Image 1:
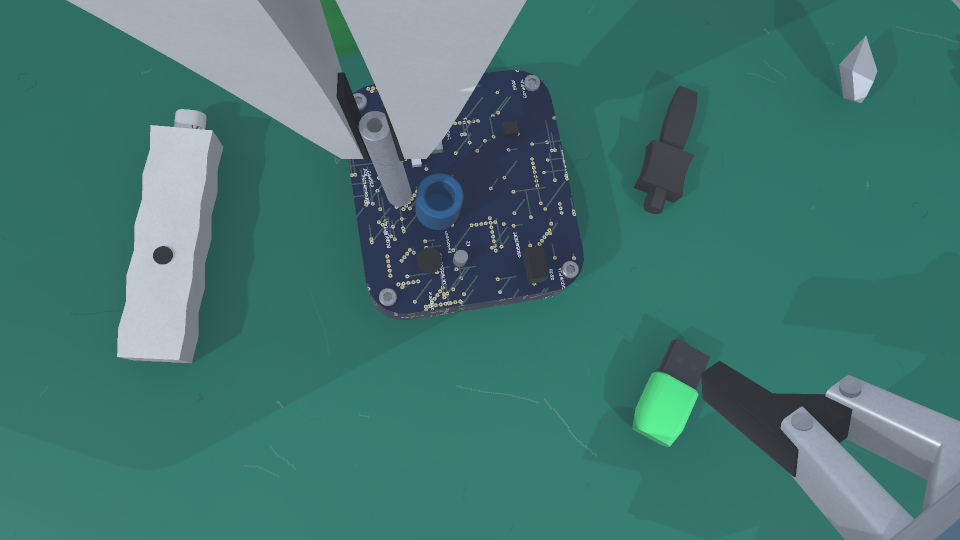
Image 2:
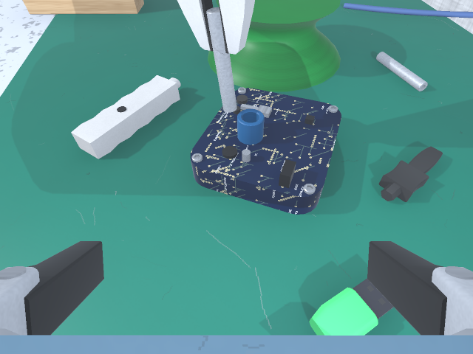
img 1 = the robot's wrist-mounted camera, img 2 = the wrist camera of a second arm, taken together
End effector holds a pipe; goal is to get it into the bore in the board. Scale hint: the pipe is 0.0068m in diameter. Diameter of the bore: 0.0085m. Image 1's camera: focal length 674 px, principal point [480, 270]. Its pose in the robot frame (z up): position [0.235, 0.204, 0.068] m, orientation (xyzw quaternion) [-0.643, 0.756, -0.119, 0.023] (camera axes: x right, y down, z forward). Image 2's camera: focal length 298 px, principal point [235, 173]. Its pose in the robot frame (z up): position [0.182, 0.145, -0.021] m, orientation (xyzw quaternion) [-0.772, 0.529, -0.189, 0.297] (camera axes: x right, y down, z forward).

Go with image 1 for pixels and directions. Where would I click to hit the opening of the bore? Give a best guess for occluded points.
[440, 195]
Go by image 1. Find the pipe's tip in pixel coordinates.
[399, 194]
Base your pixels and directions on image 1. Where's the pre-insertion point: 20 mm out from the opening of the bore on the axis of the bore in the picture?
[445, 169]
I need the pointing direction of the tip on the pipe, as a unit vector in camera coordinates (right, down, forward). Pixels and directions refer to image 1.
[0.00, 0.22, 0.98]
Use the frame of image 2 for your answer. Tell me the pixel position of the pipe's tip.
[230, 108]
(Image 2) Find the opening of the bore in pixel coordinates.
[250, 116]
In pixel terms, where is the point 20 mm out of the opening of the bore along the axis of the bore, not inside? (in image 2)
[251, 79]
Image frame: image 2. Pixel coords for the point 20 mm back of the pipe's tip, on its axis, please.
[224, 70]
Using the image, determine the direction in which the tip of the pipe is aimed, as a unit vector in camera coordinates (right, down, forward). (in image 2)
[0.12, 0.70, 0.70]
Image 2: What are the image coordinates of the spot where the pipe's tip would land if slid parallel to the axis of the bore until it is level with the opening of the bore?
[230, 110]
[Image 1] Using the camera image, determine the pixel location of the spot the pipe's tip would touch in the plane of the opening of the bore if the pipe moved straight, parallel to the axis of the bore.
[399, 195]
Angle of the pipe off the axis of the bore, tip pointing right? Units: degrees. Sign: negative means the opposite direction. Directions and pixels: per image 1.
+7
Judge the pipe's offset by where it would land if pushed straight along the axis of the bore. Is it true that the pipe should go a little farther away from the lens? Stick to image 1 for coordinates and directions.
Yes
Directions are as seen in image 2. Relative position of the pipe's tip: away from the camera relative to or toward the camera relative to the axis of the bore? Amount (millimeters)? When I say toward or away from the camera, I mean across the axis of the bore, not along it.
5.4 mm away
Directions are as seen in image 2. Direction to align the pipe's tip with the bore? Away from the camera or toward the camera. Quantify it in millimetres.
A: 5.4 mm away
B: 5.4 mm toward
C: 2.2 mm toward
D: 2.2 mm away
B
